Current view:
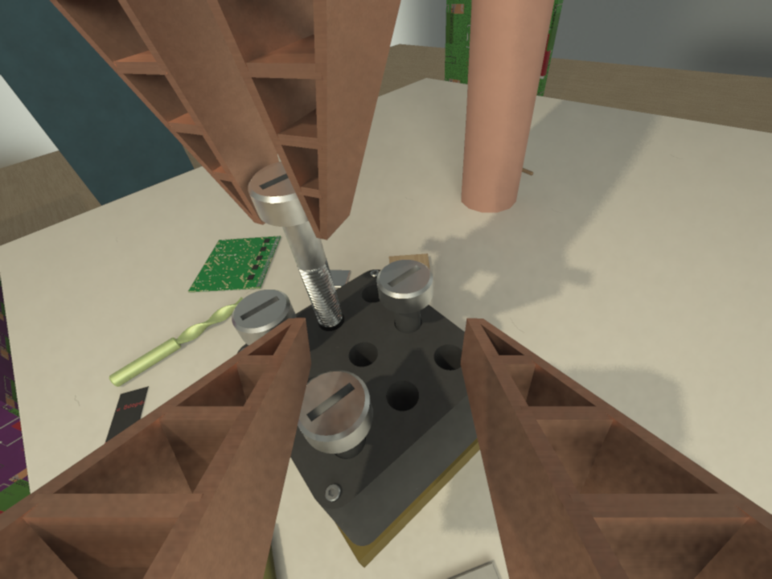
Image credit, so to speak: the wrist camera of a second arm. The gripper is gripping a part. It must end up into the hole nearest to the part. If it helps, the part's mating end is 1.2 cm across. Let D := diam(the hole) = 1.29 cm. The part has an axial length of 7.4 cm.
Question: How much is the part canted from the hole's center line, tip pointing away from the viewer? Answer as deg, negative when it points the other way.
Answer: 5

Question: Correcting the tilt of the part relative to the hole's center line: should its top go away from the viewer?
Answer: yes
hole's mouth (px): (331, 320)
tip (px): (330, 317)
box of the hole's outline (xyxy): [318, 310, 344, 331]
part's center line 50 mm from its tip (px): (303, 236)
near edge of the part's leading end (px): (333, 326)
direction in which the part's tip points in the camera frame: [0.07, 0.64, 0.76]
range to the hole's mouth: 16.6 cm
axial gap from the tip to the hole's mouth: 3 mm
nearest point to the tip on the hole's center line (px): (330, 317)
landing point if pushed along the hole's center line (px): (331, 320)
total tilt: 5 degrees
